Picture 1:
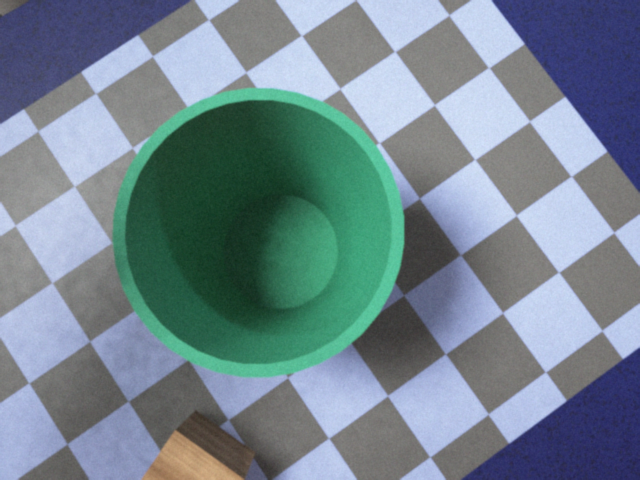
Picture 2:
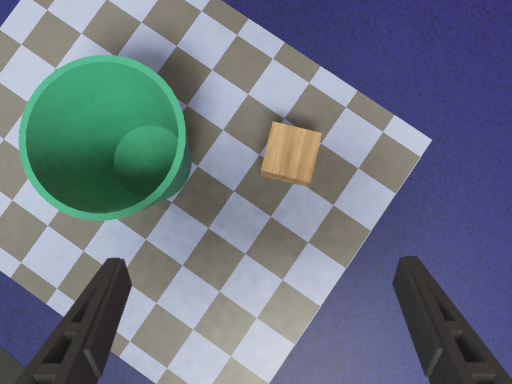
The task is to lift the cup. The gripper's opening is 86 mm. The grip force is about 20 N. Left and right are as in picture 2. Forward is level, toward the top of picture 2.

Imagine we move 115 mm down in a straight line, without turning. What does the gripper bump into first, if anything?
Nothing
